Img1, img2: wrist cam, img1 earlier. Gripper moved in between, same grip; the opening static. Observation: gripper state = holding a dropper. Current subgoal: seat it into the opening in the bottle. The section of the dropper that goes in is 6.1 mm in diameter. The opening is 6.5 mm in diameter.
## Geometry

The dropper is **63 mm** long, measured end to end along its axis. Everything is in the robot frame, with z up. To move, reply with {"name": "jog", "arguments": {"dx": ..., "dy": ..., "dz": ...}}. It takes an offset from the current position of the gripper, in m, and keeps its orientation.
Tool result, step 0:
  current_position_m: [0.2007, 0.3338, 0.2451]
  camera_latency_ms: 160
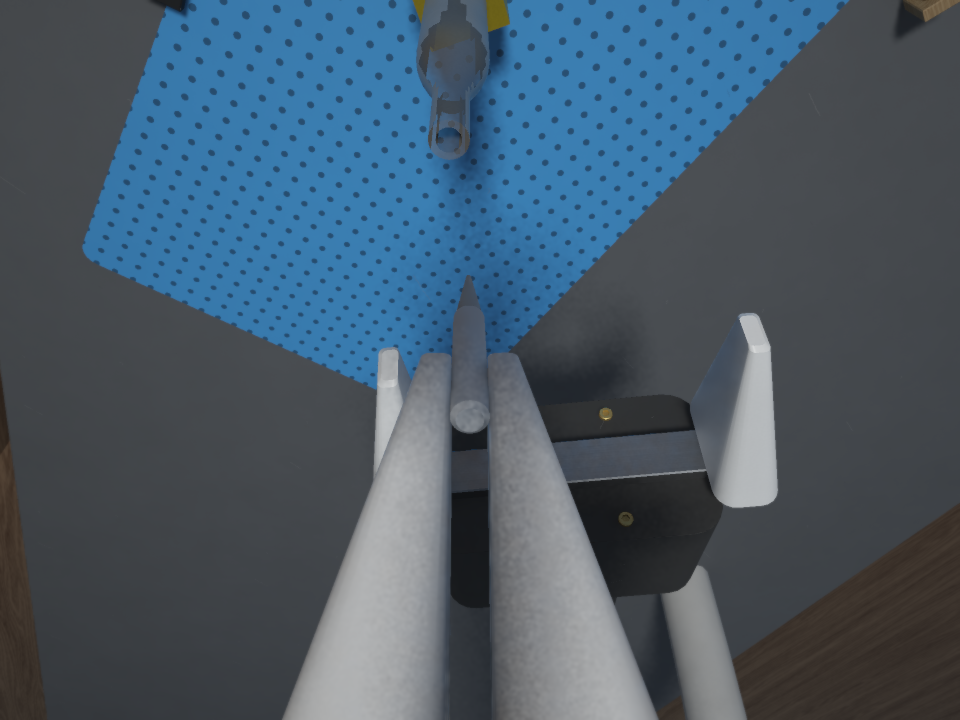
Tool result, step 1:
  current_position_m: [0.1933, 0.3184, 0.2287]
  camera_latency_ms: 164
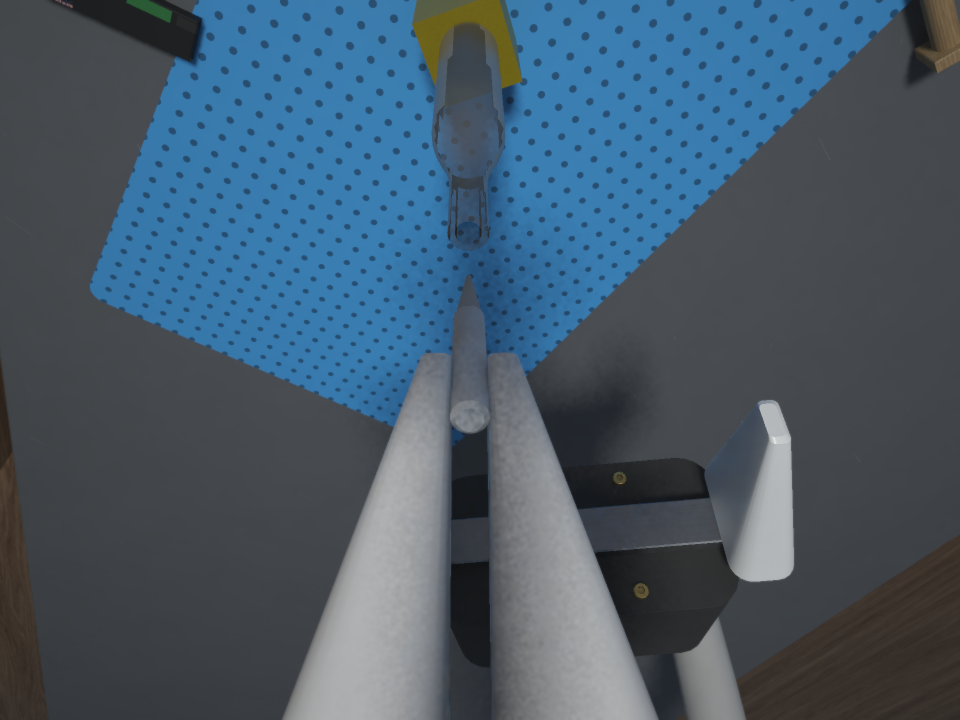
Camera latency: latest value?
164 ms
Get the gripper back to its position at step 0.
{"name": "jog", "arguments": {"dx": 0.0074, "dy": 0.0154, "dz": 0.0164}}
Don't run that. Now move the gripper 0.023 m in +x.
{"name": "jog", "arguments": {"dx": 0.0230, "dy": 0.0000, "dz": 0.0000}}
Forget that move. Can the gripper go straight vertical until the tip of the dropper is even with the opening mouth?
{"name": "jog", "arguments": {"dx": 0.0000, "dy": 0.0000, "dz": -0.0056}}
